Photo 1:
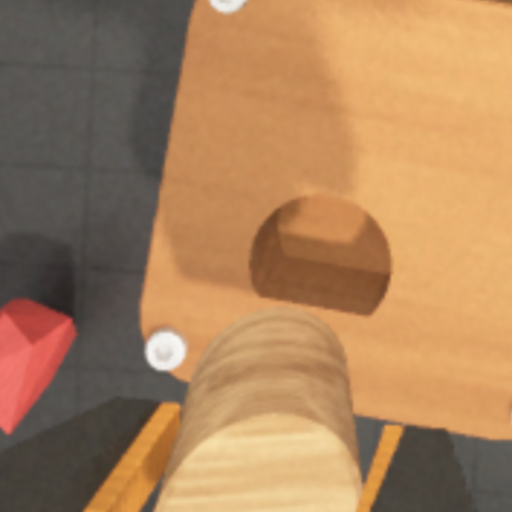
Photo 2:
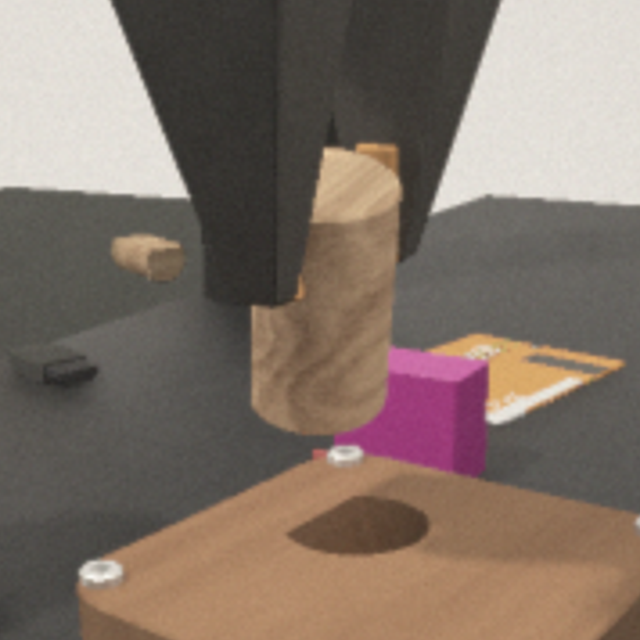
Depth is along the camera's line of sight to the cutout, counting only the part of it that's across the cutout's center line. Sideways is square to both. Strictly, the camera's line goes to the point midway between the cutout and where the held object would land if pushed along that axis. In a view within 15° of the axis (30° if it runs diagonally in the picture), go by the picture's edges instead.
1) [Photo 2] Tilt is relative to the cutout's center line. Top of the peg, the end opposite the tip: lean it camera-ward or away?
Away
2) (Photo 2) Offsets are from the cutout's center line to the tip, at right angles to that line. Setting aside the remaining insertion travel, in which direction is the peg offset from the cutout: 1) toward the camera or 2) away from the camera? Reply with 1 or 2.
2
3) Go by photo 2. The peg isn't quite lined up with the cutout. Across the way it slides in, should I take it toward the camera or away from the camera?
toward
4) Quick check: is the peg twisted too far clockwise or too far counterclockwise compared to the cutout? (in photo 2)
counterclockwise
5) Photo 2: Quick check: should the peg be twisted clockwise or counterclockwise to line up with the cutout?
clockwise
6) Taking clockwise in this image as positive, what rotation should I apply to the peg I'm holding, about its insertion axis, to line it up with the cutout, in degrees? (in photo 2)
+4.8°
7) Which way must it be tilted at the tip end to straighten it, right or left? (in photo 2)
right
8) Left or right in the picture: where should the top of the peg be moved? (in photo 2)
Left
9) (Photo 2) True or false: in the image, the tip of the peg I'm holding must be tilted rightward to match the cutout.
True
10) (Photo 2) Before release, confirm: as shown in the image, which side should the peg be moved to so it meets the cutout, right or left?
Right
